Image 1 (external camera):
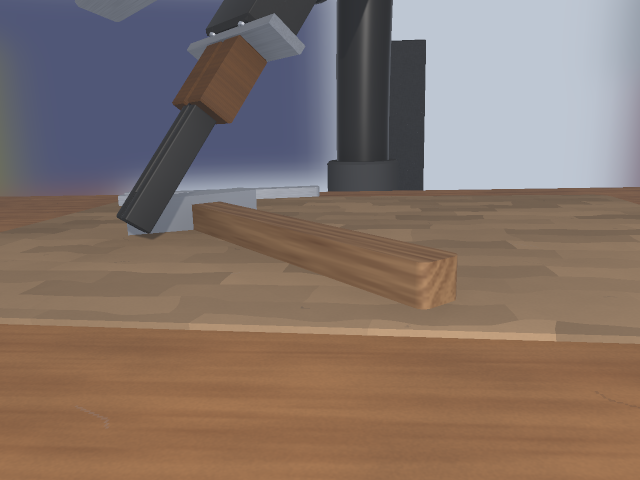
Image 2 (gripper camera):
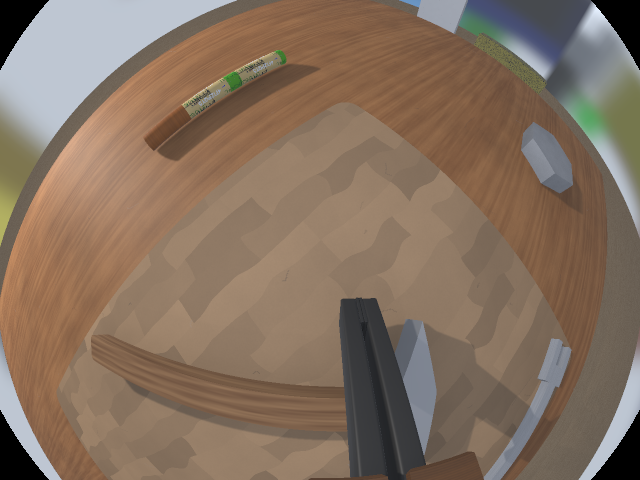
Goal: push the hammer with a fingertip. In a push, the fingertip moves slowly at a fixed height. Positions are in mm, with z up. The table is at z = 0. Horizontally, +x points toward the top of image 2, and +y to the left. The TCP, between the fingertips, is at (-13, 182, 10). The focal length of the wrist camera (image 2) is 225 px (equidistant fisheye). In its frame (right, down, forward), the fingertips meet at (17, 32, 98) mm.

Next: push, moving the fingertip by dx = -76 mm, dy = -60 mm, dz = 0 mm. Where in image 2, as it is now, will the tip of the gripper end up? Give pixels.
(458, 430)

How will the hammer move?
It slides, and turns clockwise by about 75° (seen from above).
